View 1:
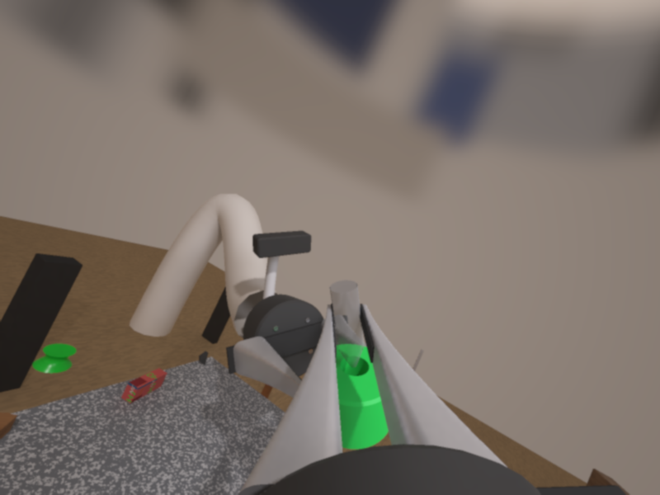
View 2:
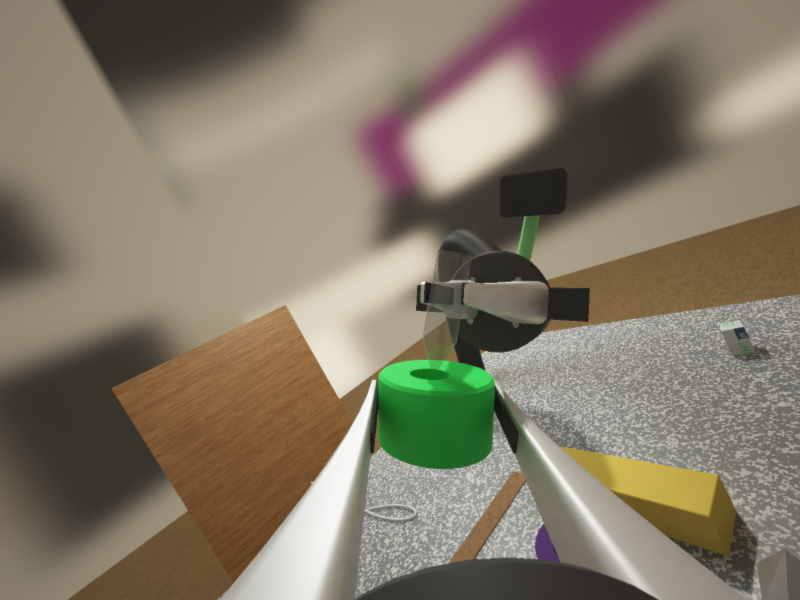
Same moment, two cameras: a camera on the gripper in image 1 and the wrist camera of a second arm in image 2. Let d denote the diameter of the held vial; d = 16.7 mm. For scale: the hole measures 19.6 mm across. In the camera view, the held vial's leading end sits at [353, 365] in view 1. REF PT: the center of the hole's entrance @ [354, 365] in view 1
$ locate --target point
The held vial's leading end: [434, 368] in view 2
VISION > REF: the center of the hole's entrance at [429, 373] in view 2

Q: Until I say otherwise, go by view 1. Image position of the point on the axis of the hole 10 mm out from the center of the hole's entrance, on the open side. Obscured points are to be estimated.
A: [355, 352]
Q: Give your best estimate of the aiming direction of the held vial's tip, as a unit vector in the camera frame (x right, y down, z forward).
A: [0.13, 0.95, 0.29]
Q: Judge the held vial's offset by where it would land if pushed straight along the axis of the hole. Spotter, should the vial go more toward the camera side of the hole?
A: No
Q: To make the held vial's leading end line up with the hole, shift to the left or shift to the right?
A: Right
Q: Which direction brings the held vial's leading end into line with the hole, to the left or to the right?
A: Right
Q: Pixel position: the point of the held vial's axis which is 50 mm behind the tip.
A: [344, 297]
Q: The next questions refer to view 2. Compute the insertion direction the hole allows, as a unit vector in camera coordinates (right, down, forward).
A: [-0.02, 1.00, 0.05]
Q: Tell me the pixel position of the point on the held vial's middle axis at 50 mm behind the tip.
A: [451, 268]
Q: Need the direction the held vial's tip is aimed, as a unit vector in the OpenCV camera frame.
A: [-0.16, 0.98, 0.09]
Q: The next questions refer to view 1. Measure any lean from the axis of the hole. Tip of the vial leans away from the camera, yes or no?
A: Yes
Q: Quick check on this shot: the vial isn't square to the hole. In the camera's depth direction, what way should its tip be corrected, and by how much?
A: Toward the camera, 3.2°
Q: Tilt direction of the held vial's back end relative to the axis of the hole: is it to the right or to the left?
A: Left
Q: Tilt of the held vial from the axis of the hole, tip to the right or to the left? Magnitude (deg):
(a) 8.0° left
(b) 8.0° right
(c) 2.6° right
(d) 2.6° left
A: b
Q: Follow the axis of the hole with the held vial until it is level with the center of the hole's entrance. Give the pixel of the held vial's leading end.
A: [353, 368]
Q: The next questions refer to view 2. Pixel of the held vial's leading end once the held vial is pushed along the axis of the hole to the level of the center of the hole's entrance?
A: [434, 373]
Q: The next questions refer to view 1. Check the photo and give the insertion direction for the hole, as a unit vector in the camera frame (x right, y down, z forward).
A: [-0.02, 0.97, 0.25]
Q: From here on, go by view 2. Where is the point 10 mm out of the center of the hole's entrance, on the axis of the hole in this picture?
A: [429, 353]
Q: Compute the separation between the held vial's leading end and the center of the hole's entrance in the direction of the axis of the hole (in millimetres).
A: 2.4 mm
